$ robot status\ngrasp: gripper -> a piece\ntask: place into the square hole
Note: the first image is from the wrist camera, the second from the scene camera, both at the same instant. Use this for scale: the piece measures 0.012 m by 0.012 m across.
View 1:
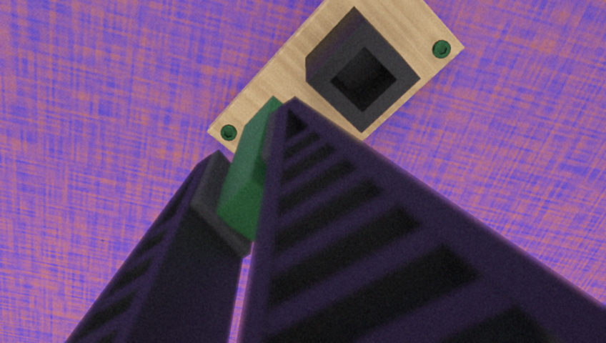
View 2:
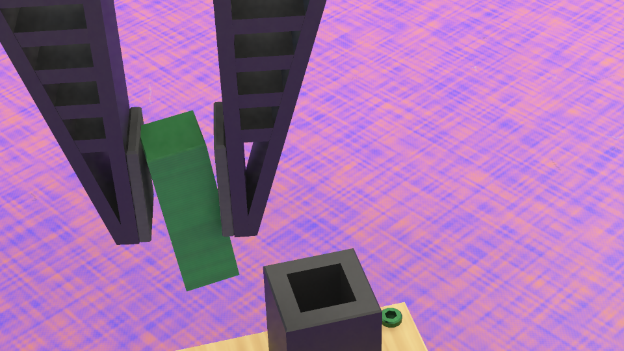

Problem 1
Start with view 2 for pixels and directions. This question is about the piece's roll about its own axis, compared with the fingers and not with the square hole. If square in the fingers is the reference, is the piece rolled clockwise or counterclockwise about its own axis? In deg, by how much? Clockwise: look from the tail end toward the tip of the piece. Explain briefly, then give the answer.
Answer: Across its tip, its midline runs from [181, 273] to [233, 257]
Square in the fingers, that would run from [180, 269] to [233, 261]
So it's rolled about 13° counterclockwise
=> counterclockwise, 13°
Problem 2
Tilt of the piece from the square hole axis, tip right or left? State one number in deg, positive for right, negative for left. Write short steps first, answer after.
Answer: Tip at [207, 265]
30 mm back along its center line: [178, 164]
If it were straight, that would be at [195, 157]
The difference has a component of 16.3 px left
At about 4.92 px/mm, that's 16.3 / 4.92 = 3.3 mm
Its tail end leans asin(3.3 / 30) = 6° that way, so its tip points right
=> 6
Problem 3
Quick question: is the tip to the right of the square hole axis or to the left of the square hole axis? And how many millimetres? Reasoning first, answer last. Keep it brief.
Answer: Tip at [207, 265], square hole at [321, 287]
Gap along the axis ≈ 4.5 mm
Pushed straight in, it lands at [208, 280]
Its miss has a component of 111.5 px left
Scale that way ≈ 4.51 px/mm
Offset = 111.5 / 4.51 = 24.7 mm
=> left, 24.7 mm
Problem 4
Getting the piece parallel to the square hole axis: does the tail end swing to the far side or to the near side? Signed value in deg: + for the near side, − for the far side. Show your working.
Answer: If it were straight, the piece would be seen about 48° from end-on
It's seen about 45° from end-on
Its tail end leans 48 - 45 = 3° to the near side, so its tip points to the far side
=> -3
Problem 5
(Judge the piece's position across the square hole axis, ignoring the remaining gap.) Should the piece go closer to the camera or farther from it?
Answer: Closer
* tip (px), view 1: [276, 124]
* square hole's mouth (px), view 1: [363, 80]
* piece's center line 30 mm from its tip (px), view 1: [261, 190]
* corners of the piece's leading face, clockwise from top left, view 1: [273, 94], [308, 123], [279, 151], [244, 125]
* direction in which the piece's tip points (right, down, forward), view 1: [0.06, -0.55, 0.83]
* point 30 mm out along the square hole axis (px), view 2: [317, 181]
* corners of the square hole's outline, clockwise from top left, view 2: [286, 274], [340, 263], [356, 300], [300, 312]
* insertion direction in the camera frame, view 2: [0.03, 0.78, 0.62]
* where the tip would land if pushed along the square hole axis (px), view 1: [277, 118]
